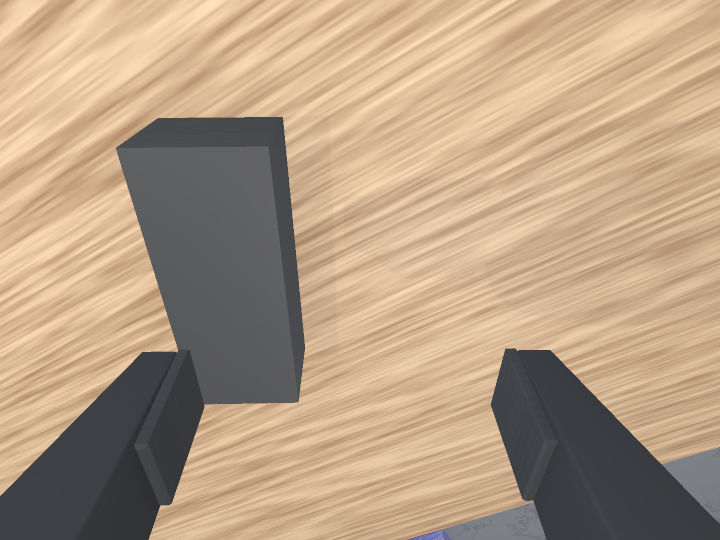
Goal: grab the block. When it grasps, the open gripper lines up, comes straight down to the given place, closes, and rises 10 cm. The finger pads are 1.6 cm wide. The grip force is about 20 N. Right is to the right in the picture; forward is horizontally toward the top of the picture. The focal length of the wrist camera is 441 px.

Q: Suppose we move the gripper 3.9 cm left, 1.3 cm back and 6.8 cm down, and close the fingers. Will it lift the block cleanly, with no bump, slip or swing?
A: Yes

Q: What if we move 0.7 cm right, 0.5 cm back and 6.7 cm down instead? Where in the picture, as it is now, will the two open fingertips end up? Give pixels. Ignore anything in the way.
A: (279, 237) and (458, 238)

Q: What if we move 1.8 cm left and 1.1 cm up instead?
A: (76, 426) and (413, 423)

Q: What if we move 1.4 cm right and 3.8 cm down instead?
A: (288, 273) and (507, 273)

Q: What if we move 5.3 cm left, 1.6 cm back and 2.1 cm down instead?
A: (25, 365) and (261, 364)

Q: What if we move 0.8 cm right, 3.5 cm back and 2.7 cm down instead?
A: (275, 393) and (477, 391)

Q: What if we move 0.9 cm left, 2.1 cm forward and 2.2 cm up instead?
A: (47, 390) and (498, 387)
